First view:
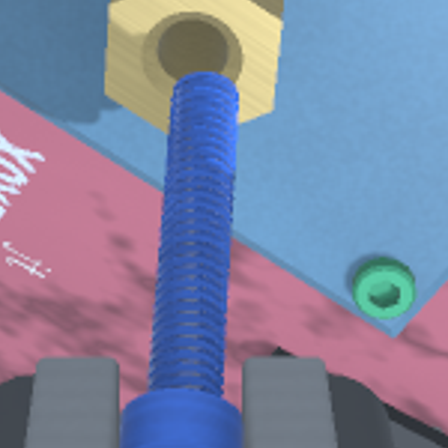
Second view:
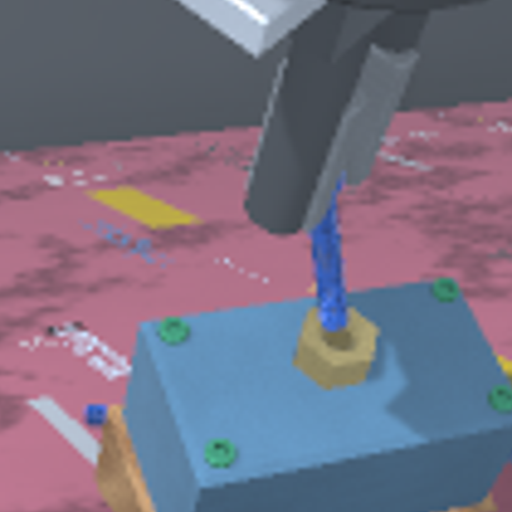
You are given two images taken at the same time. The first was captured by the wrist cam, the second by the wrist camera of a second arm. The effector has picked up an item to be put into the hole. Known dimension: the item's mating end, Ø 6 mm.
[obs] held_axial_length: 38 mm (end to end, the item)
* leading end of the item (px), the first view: (205, 92)
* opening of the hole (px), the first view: (191, 58)
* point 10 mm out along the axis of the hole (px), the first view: (183, 108)
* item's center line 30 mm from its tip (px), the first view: (185, 385)
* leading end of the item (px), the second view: (335, 322)
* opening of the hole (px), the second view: (340, 334)
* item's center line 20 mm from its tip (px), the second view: (326, 242)
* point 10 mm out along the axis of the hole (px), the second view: (351, 303)
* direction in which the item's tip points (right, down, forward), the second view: [0.08, 0.77, 0.63]
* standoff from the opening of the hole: 3.9 mm
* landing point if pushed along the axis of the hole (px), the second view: (330, 334)
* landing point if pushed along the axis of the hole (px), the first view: (208, 73)
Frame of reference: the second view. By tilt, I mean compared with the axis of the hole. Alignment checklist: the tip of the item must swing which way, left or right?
left
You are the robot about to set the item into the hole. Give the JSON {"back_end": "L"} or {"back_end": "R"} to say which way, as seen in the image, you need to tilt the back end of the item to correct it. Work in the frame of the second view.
{"back_end": "R"}
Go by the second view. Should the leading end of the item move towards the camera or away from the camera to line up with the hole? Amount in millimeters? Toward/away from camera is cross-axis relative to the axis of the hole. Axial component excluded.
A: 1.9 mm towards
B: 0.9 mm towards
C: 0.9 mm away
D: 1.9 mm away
C
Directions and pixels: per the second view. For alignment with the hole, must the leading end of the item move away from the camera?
yes
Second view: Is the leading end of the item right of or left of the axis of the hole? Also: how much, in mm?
left, 1.8 mm
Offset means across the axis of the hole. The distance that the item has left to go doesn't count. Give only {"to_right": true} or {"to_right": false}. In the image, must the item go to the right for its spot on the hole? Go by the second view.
{"to_right": true}
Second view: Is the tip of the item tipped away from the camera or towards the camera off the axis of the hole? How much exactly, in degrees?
towards, 7°
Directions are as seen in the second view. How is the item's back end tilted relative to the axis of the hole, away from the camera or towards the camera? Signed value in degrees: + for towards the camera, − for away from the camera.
-7
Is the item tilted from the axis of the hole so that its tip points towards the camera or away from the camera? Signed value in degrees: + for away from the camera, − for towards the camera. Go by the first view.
-22
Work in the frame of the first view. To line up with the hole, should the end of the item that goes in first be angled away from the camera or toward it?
away
